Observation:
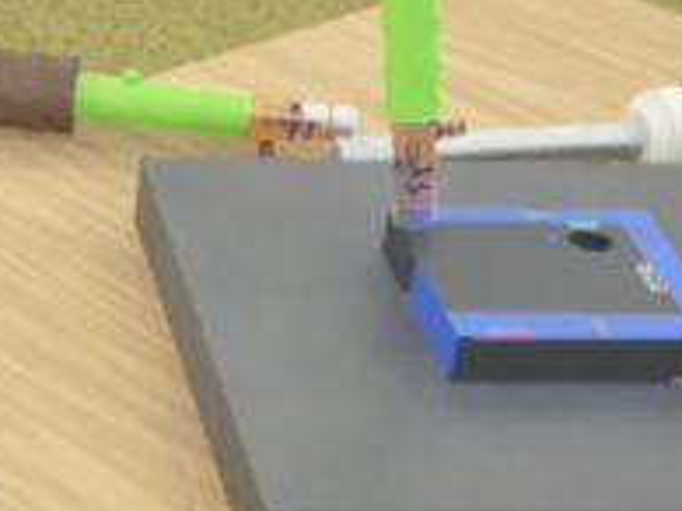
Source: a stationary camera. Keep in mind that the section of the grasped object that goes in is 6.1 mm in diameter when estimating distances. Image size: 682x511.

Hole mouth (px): (590, 240)
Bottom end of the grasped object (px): (414, 221)
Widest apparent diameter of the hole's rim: 46 px
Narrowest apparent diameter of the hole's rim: 19 px
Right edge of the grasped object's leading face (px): (434, 221)
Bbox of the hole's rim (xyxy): [567, 230, 613, 251]
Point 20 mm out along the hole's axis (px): (618, 118)
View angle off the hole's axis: 64°
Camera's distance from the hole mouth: 37.2 cm
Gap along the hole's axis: 0.7 mm
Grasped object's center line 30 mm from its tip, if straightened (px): (448, 34)
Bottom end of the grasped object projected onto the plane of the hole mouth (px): (413, 225)
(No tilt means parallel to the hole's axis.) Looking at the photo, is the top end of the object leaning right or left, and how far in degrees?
Left, 10°
